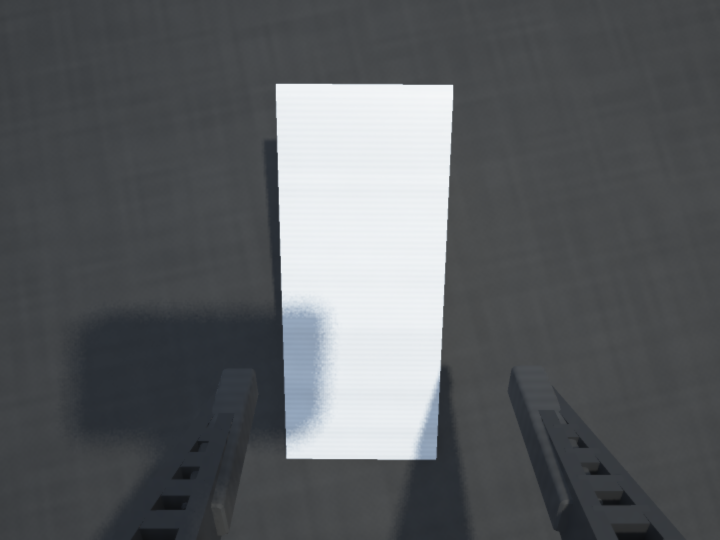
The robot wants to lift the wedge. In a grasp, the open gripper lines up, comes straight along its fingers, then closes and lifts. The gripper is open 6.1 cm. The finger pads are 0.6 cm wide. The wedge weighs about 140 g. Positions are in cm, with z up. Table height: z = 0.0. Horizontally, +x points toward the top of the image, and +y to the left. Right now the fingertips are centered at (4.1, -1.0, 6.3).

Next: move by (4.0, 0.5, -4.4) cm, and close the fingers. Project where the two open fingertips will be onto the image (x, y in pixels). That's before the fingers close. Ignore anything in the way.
(270, 251) and (453, 249)

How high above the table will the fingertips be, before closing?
2.0 cm

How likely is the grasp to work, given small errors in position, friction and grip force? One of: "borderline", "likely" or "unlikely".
likely

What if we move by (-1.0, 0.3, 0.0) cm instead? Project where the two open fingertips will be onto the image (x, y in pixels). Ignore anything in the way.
(245, 424) and (499, 421)

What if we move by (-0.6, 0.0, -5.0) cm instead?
(284, 393) and (468, 391)
